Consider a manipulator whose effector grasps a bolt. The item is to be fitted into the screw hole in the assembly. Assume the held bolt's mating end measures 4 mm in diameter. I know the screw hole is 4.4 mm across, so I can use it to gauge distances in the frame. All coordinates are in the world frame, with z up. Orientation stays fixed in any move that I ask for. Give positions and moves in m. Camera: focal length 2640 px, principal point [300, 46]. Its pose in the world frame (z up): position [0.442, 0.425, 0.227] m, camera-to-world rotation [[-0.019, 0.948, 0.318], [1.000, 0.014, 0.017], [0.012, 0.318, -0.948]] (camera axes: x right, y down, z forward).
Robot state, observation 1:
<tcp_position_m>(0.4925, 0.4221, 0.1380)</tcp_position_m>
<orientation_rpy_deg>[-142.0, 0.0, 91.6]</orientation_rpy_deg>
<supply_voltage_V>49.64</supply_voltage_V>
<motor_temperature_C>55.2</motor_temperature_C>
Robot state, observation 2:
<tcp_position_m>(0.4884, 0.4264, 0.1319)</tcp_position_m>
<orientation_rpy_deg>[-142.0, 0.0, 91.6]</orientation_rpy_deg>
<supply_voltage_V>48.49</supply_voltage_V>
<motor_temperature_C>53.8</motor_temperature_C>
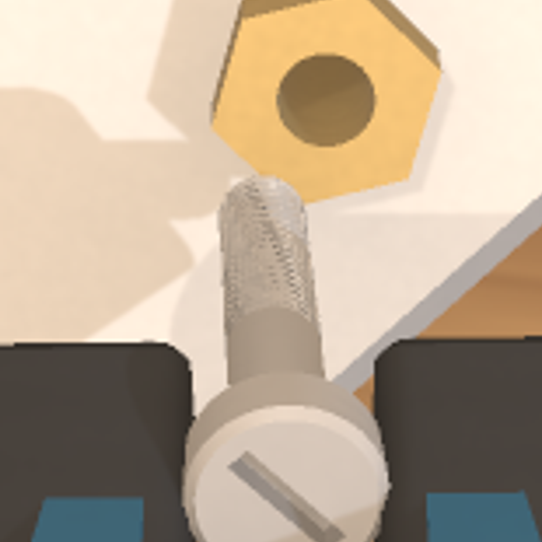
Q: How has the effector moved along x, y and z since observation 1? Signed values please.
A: (-0.0041, 0.0043, -0.0061)
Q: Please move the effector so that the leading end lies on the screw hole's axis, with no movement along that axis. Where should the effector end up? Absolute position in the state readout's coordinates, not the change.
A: (0.4830, 0.4292, 0.1319)
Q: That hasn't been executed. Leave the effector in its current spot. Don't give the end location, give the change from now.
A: (0.0000, 0.0000, 0.0000)
